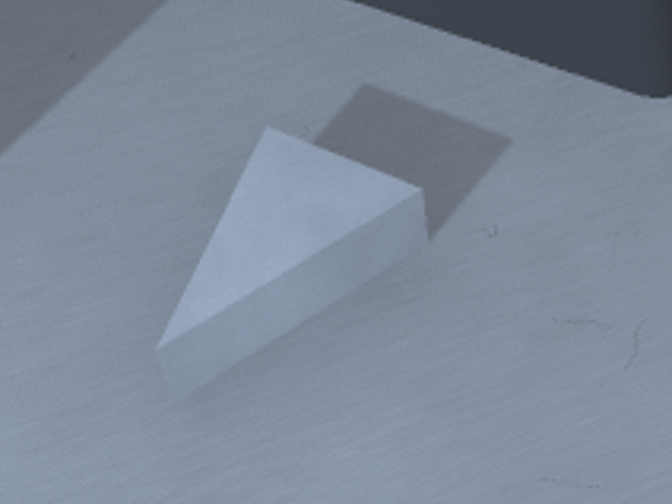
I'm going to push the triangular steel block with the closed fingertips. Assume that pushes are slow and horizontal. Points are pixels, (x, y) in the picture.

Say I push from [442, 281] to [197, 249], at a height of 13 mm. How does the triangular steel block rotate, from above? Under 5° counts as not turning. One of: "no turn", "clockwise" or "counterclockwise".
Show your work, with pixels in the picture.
In the picture, it goes mostly left.
The center of mass is at [291, 242].
The push's line passes below the center of mass.
Pushing left, below the center of mass, turns it clockwise.
Answer: clockwise
